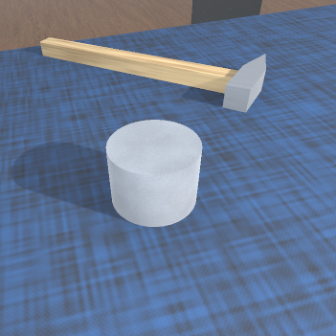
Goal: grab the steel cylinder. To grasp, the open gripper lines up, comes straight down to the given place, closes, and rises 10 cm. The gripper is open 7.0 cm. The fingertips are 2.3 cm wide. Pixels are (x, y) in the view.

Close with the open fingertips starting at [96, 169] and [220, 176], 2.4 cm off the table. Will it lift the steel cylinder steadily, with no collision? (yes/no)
yes
